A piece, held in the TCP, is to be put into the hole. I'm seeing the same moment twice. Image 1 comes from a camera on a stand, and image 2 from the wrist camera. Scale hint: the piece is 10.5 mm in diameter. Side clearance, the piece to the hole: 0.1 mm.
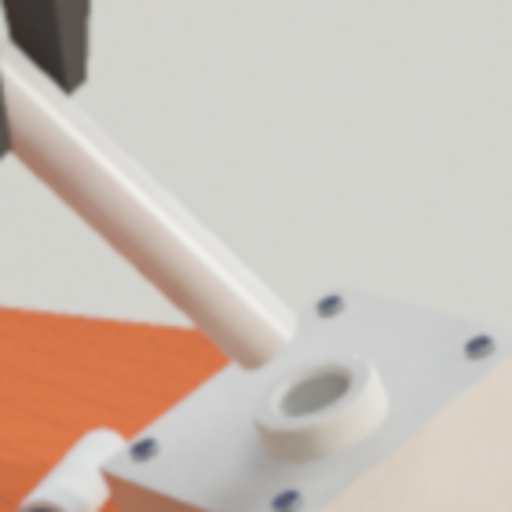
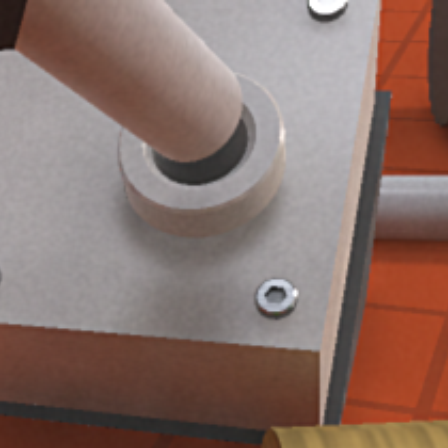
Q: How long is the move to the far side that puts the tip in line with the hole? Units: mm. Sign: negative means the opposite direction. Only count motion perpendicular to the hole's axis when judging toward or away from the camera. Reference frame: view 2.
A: +4.1
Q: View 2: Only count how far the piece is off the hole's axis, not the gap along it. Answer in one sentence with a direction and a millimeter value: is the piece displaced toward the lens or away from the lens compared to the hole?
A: It is displaced 4.1 mm toward the lens.
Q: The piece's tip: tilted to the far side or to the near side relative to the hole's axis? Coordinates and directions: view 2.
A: Far side
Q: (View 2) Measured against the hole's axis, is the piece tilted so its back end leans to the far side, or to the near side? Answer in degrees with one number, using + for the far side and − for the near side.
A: -14
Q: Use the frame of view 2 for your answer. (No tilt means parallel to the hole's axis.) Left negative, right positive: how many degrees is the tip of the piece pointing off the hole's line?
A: 16°
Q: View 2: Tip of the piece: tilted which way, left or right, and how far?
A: 16° to the right
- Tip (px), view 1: (268, 341)
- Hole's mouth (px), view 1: (311, 390)
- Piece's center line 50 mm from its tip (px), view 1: (15, 103)
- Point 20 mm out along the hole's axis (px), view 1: (261, 272)
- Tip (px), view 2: (192, 110)
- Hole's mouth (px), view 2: (198, 138)
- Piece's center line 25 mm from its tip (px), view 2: (93, 25)
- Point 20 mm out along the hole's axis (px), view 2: (179, 21)
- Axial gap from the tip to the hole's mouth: 11.2 mm
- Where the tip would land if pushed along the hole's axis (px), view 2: (202, 170)
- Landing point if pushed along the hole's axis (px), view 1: (296, 407)
